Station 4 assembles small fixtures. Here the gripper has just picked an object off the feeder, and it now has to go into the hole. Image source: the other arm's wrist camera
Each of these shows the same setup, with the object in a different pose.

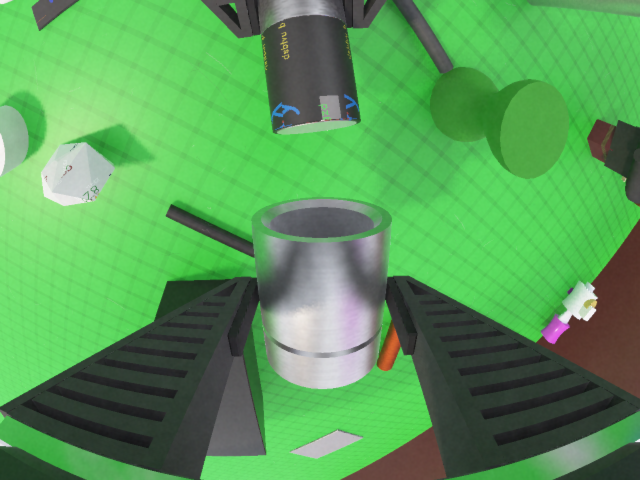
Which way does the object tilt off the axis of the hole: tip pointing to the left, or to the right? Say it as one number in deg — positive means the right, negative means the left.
7
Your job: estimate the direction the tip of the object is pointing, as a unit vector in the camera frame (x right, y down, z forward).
[0.13, 0.96, 0.23]

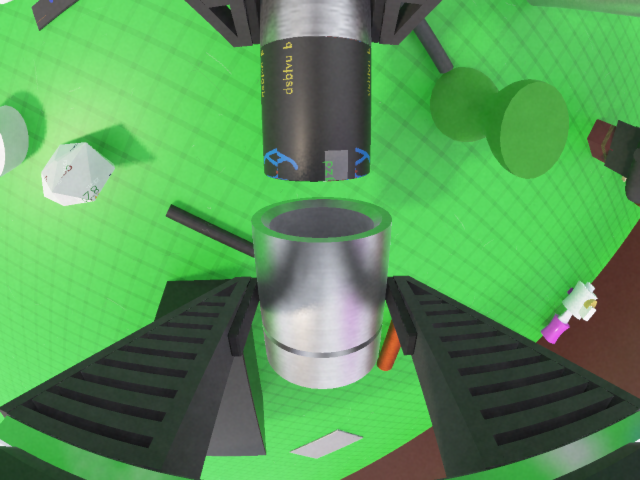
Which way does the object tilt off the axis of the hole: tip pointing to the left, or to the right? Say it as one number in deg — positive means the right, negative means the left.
0
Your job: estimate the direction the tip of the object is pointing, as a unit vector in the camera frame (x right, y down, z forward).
[0.01, 0.92, 0.38]
